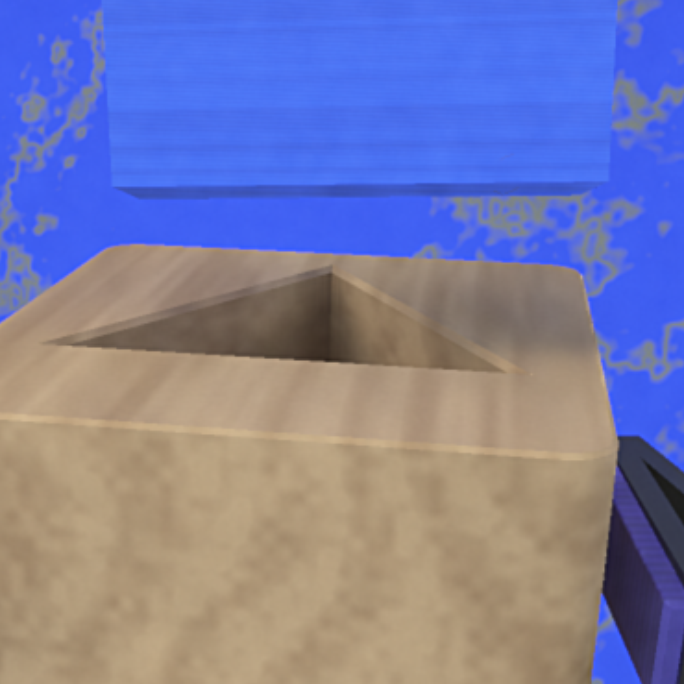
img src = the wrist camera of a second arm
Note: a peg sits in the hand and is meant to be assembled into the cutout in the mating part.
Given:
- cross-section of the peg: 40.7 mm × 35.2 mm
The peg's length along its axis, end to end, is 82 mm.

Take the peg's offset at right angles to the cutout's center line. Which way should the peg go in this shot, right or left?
It should go left.
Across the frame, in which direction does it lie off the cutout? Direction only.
right
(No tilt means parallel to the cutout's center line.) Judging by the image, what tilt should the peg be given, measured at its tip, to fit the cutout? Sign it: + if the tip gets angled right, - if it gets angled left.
-2.2°
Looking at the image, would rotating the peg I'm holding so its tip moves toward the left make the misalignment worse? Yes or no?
No
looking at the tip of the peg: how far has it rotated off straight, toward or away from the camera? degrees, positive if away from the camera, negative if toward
-4.7°
